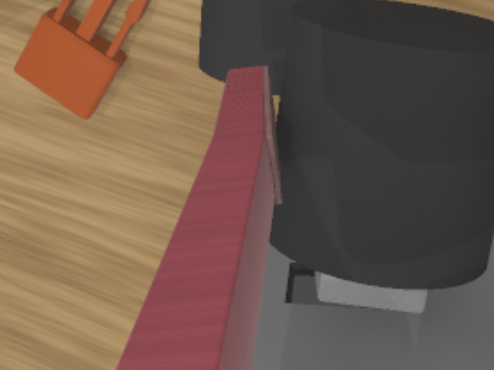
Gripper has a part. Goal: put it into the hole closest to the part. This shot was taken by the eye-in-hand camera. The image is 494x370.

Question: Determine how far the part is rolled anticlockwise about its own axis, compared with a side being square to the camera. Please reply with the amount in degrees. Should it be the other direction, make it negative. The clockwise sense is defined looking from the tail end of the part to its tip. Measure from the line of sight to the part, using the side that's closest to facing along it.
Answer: 19.3
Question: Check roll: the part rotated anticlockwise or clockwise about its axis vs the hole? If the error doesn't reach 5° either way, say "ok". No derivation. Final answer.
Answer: anticlockwise
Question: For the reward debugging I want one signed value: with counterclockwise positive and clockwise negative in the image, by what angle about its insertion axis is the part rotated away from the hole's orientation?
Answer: 9.4°
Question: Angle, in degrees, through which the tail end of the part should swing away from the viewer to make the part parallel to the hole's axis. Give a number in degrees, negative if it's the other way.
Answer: 1.5
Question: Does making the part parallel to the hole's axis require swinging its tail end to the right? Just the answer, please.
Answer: no
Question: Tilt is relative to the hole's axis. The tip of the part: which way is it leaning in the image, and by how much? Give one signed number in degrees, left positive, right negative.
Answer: 13.5°
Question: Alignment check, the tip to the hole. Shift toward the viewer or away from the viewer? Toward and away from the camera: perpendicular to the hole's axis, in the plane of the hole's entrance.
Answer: away
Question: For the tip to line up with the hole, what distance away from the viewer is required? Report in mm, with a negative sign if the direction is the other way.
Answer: 4
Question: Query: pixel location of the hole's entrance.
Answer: (341, 284)
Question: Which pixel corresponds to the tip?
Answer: (365, 289)
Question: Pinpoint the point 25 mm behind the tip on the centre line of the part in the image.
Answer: (385, 175)
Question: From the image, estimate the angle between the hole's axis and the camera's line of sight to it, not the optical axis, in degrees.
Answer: 45.9°
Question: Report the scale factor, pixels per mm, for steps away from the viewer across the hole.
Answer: 4.3
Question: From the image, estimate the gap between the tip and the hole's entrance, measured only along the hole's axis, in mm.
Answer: 3 mm
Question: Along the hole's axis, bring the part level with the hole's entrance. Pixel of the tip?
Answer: (367, 301)
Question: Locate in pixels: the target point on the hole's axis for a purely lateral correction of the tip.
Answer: (339, 273)
